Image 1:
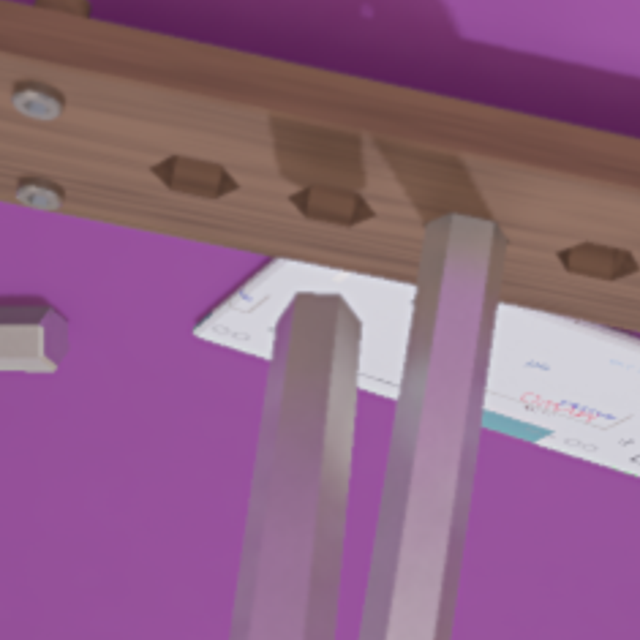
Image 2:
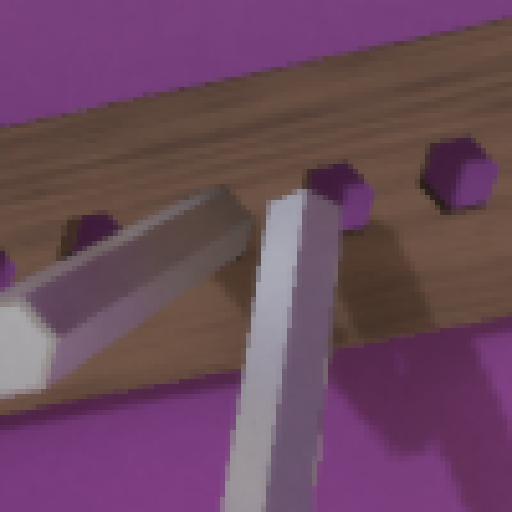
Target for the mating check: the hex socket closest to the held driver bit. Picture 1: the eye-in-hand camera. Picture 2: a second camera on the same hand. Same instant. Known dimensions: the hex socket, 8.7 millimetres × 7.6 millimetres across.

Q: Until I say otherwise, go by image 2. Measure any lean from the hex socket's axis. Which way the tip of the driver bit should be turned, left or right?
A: It should be turned to the right.

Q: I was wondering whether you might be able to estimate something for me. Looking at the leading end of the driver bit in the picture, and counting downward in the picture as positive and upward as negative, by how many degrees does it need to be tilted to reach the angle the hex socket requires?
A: +28.7°

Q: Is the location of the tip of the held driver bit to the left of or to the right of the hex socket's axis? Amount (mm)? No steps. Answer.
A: Left, 0.7 mm

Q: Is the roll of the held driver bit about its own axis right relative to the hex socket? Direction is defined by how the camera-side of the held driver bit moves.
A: No

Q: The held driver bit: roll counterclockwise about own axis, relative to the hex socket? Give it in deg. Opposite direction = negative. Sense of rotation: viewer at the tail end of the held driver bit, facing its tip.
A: +12.3
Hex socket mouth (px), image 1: x=332, y=206
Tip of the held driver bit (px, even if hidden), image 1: x=319, y=319
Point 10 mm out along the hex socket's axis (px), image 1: x=314, y=301
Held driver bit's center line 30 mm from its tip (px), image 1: x=292, y=546
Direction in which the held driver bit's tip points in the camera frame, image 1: [-0.01, -0.61, 0.79]
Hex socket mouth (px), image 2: x=335, y=200
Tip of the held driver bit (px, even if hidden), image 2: x=305, y=218
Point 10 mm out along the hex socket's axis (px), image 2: x=316, y=214
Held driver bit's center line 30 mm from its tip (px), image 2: x=278, y=430
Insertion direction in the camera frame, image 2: [0.09, -0.15, 0.98]
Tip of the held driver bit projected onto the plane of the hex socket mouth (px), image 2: x=328, y=202
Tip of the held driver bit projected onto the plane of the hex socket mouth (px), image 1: x=340, y=207
